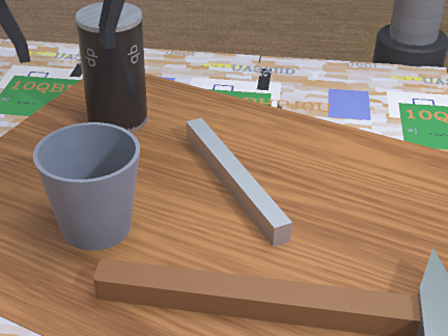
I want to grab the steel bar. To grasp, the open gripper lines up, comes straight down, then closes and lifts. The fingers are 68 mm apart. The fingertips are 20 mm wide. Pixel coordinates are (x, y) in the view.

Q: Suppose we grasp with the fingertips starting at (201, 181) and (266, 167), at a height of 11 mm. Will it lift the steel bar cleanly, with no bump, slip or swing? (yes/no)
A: yes
